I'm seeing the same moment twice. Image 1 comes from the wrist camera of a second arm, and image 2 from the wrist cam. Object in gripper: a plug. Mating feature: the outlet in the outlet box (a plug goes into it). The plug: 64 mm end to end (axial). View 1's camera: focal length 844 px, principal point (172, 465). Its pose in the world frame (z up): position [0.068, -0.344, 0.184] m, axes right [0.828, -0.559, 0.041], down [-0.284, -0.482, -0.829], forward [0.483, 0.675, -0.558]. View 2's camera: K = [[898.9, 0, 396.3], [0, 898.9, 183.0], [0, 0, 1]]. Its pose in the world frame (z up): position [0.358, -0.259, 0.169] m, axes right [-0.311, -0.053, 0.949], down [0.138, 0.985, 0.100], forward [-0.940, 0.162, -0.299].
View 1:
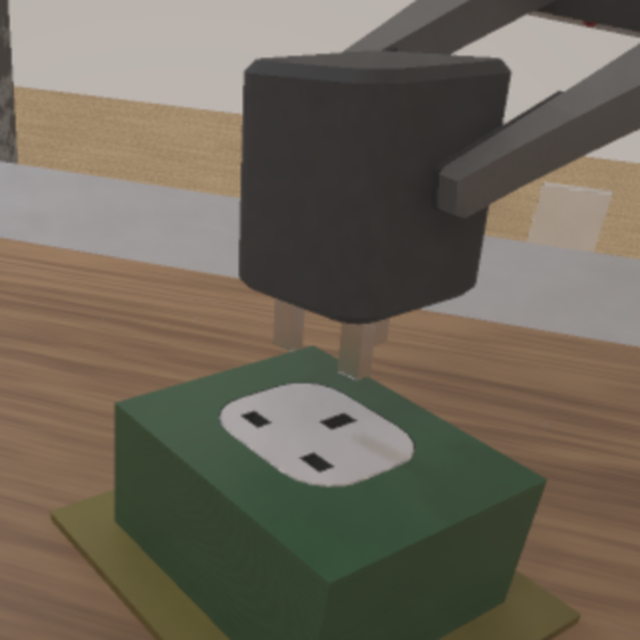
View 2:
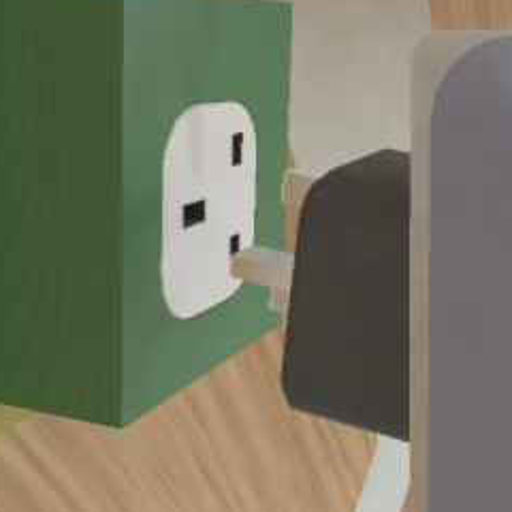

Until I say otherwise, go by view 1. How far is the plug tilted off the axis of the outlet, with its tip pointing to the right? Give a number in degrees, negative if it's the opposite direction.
4

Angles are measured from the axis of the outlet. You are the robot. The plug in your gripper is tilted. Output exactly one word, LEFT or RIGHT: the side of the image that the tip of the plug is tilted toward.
RIGHT

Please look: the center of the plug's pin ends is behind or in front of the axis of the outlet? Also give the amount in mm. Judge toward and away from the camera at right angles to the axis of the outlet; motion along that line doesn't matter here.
behind, 11.6 mm

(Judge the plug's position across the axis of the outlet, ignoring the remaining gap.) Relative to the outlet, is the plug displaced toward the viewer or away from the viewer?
Away from the viewer

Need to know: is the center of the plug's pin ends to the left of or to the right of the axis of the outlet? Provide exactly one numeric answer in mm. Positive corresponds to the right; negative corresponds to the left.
4.6

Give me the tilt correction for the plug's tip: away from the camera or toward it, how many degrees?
Away from the camera, 4°

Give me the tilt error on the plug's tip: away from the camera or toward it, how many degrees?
Toward the camera, 4°
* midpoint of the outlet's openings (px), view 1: (315, 429)
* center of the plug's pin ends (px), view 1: (347, 351)
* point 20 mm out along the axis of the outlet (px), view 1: (327, 354)
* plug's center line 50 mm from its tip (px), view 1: (369, 129)
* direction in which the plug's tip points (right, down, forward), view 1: [0.01, 0.87, 0.49]
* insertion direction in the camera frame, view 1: [-0.04, 0.83, 0.56]
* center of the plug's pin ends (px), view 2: (258, 250)
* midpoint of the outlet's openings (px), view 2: (213, 207)
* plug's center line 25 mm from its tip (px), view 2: (382, 279)
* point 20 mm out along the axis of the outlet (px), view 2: (303, 218)
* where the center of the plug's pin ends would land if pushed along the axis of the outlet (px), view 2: (183, 239)
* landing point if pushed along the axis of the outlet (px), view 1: (337, 409)
